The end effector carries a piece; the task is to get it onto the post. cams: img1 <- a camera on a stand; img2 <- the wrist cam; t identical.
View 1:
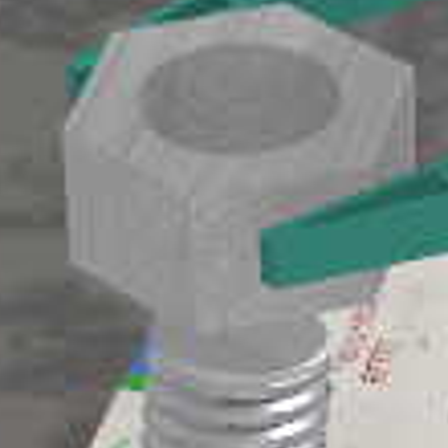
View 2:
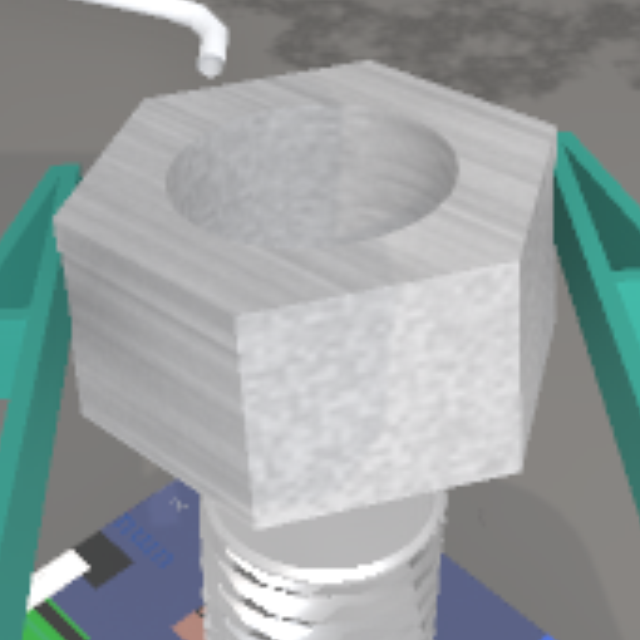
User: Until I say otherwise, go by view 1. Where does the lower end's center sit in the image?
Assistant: (243, 234)
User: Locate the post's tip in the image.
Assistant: (240, 331)
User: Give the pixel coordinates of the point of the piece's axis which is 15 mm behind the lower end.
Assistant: (240, 134)
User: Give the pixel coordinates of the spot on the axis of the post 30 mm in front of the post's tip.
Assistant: (252, 118)
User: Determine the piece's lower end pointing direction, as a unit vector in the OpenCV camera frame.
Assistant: [0.09, 0.83, 0.54]
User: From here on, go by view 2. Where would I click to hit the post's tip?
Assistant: (322, 479)
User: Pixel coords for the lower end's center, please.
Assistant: (324, 368)
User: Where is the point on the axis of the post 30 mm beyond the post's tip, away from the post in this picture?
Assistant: (327, 231)
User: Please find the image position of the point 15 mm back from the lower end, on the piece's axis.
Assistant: (314, 225)
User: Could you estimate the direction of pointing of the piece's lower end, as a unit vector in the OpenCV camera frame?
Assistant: [0.08, 0.90, 0.43]
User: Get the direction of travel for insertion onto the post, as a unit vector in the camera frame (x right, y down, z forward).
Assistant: [0.02, 0.84, 0.55]
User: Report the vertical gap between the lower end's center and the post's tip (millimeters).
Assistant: 14
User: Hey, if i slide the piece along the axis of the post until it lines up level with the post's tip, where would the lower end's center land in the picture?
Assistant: (322, 476)
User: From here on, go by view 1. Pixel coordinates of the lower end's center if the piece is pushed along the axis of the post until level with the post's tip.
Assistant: (237, 331)
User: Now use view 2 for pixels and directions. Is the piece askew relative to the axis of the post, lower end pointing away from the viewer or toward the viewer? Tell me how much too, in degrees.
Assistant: 8° toward
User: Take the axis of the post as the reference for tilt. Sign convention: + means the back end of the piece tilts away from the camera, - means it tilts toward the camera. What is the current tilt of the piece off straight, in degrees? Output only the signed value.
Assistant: +8
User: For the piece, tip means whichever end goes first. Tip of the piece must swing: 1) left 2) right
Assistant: 1
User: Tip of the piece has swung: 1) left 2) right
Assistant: 2
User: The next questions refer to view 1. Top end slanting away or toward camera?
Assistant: toward
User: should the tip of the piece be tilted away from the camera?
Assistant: no
